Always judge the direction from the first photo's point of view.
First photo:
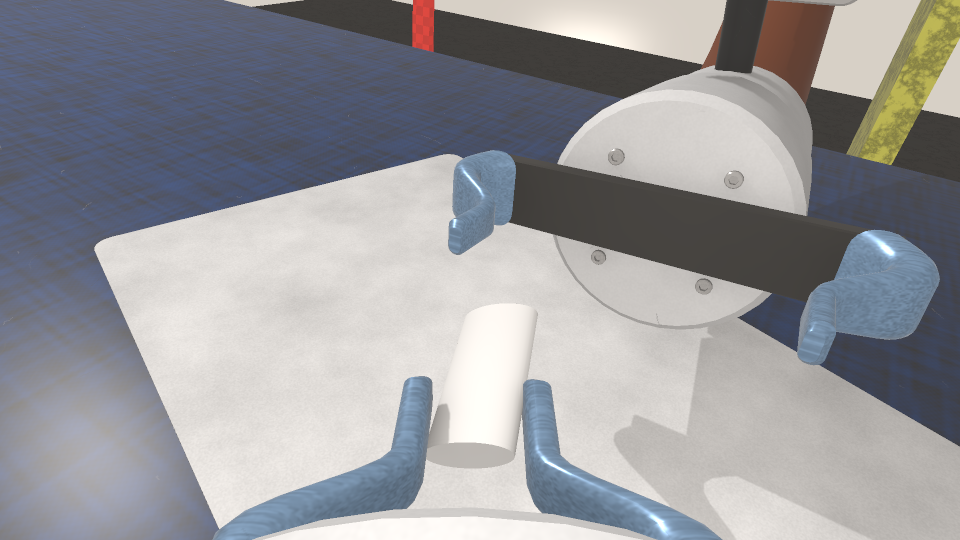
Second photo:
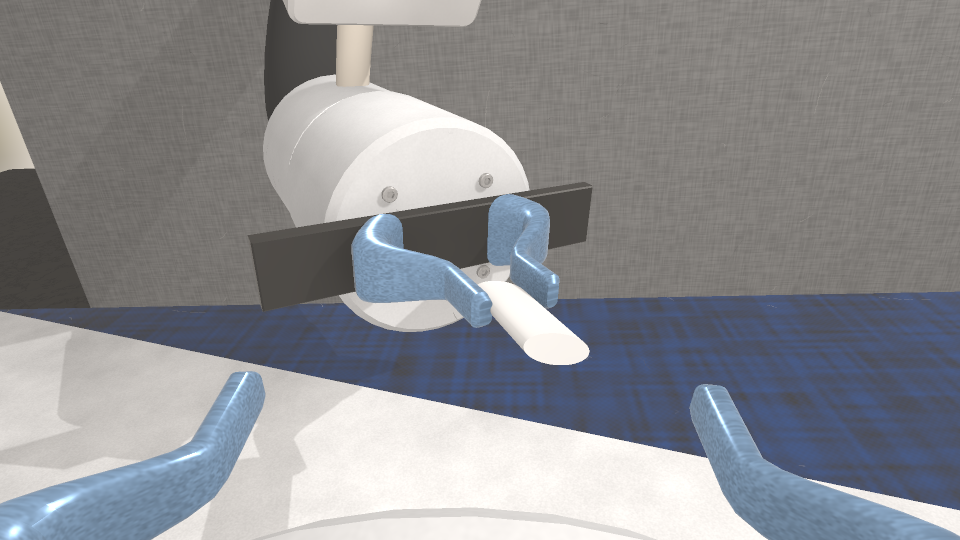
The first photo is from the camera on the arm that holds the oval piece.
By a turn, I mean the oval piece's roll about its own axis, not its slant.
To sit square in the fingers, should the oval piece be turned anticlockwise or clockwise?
Clockwise
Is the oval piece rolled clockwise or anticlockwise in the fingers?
Anticlockwise
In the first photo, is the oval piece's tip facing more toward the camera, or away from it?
Away
